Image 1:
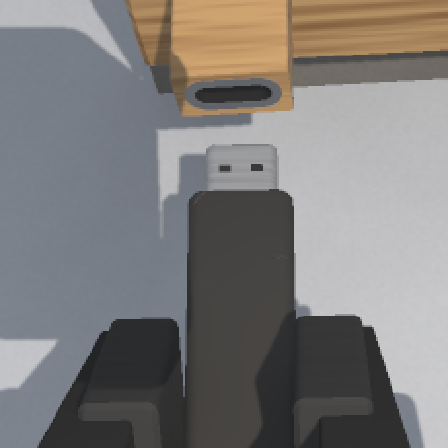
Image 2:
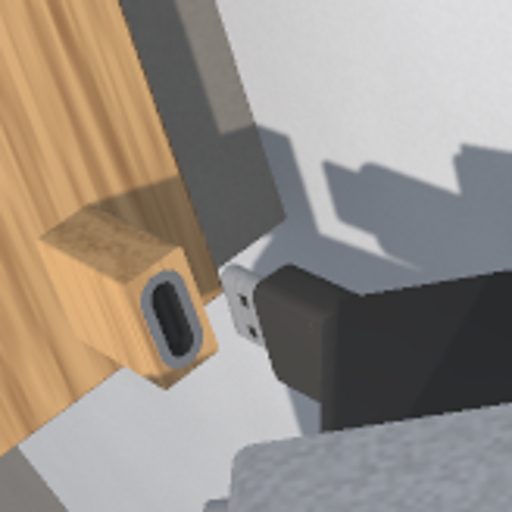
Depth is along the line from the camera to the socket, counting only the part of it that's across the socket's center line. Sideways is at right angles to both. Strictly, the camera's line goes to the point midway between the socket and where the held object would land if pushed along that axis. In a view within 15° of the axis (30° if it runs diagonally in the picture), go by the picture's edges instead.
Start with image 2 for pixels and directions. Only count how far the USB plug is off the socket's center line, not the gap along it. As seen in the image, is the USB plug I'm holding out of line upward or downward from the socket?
upward
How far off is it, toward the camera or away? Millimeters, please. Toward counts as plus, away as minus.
-2.8 mm
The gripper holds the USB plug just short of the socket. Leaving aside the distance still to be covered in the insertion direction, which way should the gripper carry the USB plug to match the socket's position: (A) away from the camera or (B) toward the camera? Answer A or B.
B
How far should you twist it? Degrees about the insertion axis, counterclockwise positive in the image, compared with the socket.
+4
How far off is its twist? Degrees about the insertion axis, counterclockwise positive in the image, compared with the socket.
-4
